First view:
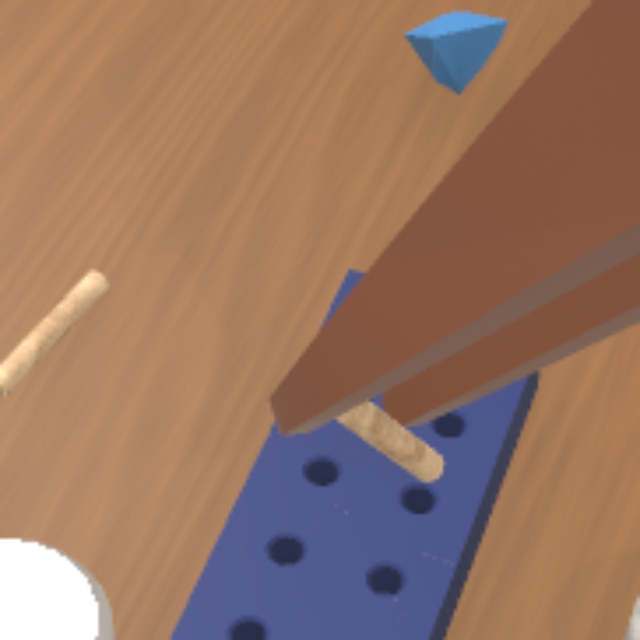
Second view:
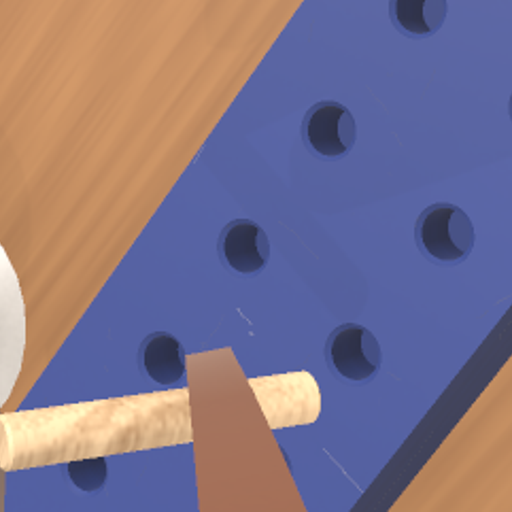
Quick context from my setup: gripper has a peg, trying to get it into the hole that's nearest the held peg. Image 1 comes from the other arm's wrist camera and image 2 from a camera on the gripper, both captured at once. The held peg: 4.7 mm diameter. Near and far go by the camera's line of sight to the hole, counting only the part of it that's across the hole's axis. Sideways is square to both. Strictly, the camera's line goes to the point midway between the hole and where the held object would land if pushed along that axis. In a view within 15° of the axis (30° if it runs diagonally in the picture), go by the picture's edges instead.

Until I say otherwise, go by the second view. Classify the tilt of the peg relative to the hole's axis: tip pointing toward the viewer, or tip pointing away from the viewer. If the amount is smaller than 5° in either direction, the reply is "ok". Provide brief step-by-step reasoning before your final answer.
Tip at x=309, y=396
20 mm back along its center line: x=114, y=426
If it were straight, that would be at x=204, y=435
The difference has a component of 102.8 px away from the viewer
At about 9.93 px/mm, that's 102.8 / 9.93 = 10.4 mm
Its back end leans asin(10.4 / 20) = 31° that way, so its tip points toward the viewer
So: toward

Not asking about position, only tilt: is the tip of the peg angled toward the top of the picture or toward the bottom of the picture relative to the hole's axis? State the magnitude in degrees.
down, 9°

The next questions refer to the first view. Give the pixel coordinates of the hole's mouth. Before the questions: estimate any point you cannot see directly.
x=419, y=498

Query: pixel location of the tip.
x=430, y=467

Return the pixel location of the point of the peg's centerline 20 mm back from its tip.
x=364, y=418

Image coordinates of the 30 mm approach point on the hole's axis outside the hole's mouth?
x=428, y=370

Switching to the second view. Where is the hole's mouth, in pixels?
x=352, y=354

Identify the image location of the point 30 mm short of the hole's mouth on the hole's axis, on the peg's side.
x=203, y=405

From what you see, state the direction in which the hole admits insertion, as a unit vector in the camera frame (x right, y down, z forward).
[0.51, 0.08, 0.86]

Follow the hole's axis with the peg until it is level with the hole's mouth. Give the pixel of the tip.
x=356, y=379

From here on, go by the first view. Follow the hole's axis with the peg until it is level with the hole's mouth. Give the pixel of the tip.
x=426, y=509
